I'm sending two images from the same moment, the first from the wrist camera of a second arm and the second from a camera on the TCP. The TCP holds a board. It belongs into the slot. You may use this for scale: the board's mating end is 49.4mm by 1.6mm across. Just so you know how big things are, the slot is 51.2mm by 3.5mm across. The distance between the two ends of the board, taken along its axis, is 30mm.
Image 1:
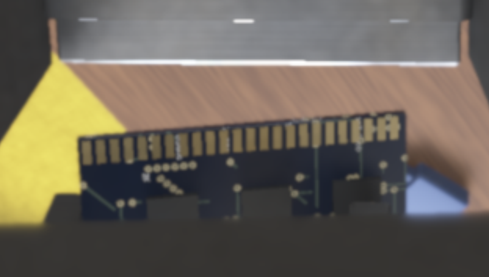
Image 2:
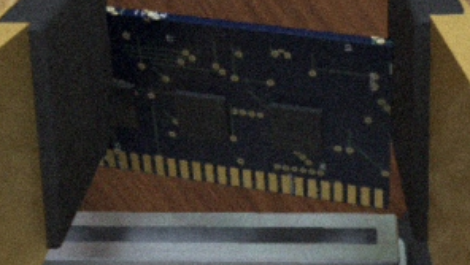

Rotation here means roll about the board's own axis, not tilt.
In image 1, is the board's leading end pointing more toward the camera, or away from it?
toward
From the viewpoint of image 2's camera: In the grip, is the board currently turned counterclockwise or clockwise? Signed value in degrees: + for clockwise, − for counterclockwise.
14
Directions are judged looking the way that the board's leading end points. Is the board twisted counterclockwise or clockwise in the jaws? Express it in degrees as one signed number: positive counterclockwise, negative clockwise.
-14
